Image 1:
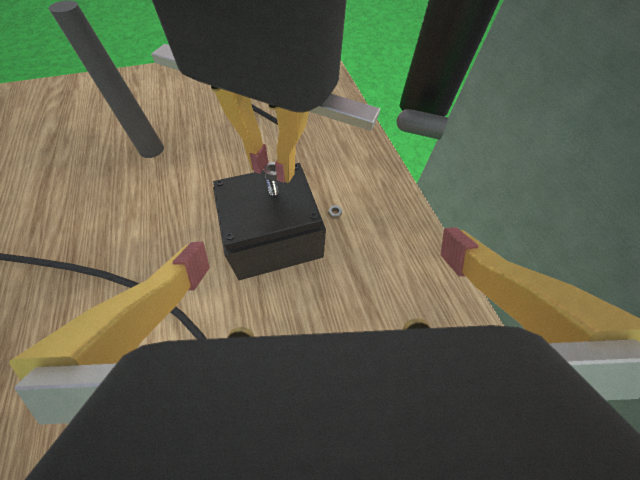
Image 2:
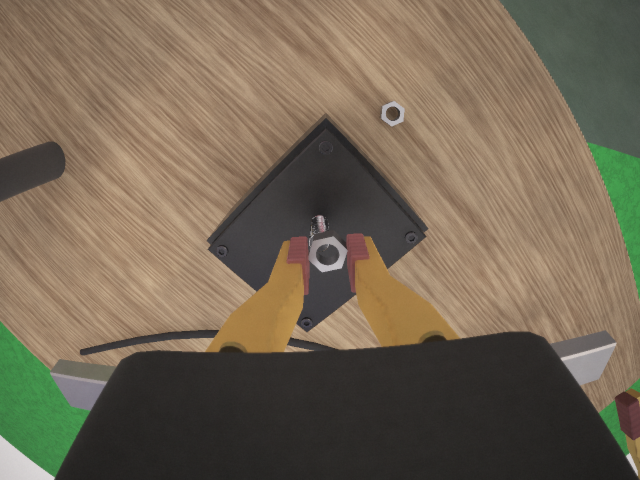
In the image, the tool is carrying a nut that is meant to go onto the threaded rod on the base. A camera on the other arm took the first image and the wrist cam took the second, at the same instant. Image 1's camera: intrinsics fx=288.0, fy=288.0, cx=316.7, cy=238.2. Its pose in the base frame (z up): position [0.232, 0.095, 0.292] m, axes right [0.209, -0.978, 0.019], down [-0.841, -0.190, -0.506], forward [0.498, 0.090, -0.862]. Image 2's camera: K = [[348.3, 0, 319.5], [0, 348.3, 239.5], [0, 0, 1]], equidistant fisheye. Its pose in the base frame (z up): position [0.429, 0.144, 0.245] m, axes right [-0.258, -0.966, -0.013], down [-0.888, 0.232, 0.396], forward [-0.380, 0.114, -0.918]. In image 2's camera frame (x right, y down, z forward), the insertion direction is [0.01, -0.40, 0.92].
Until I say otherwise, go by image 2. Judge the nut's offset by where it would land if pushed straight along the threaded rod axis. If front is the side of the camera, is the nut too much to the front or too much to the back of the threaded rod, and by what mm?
Too much to the back, 0.7 mm.

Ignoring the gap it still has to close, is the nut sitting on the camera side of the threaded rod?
No

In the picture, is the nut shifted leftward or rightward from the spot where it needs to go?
It's shifted rightward.

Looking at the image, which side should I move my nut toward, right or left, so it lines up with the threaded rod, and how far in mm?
Left, 3.4 mm
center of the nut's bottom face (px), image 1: [273, 174]
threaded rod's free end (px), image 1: [270, 174]
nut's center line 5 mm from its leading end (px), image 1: [272, 169]
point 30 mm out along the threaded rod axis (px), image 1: [265, 144]
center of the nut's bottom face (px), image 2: [327, 247]
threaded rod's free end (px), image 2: [319, 243]
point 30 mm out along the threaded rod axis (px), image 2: [317, 283]
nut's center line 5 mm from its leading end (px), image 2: [327, 252]
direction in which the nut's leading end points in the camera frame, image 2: [0.04, -0.38, 0.92]
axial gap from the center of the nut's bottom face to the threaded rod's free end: 2.2 mm
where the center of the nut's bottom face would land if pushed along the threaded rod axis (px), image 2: [327, 244]
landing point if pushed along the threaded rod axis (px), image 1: [274, 176]

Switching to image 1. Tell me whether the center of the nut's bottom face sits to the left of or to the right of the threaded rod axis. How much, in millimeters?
right, 2.2 mm

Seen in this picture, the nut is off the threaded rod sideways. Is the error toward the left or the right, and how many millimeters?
Toward the right, 2.2 mm
